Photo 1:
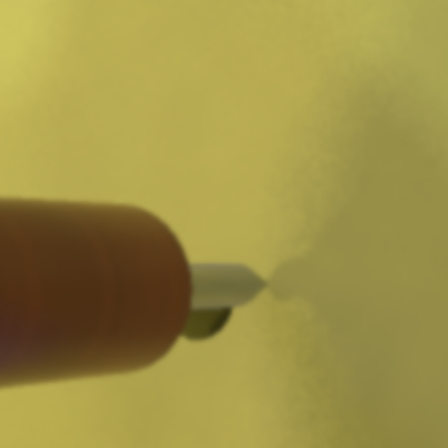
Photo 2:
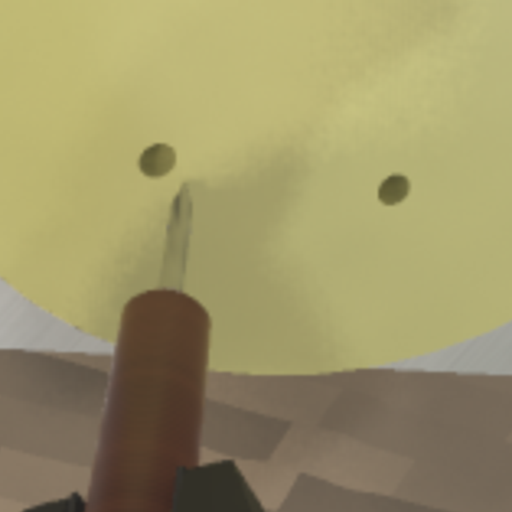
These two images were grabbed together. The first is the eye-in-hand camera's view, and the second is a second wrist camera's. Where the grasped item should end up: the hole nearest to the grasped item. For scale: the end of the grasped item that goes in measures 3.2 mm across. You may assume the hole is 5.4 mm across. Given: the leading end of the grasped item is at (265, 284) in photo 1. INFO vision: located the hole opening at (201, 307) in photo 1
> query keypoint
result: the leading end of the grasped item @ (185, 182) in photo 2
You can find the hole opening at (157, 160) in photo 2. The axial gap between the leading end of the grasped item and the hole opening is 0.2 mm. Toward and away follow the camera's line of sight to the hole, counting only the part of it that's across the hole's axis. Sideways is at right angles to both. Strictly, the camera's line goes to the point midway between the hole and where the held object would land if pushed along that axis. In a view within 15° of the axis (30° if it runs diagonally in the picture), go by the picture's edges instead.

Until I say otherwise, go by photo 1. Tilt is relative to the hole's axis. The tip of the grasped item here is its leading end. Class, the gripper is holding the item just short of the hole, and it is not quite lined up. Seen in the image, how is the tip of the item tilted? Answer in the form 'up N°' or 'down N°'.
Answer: up 17.1°
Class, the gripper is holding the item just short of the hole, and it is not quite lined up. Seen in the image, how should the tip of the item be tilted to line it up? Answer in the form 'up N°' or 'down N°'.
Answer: down 17.1°
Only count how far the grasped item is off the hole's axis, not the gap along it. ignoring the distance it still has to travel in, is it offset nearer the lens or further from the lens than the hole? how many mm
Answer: nearer the lens, 3.2 mm
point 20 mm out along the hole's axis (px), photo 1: (77, 208)
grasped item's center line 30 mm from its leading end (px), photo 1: (58, 290)
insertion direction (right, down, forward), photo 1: [0.39, 0.36, 0.85]
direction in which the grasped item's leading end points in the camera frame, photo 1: [0.42, 0.00, 0.91]
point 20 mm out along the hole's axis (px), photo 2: (192, 257)
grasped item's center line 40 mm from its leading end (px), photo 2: (146, 466)
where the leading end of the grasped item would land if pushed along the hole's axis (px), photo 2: (184, 181)
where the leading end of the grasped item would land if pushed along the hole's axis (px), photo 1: (266, 285)
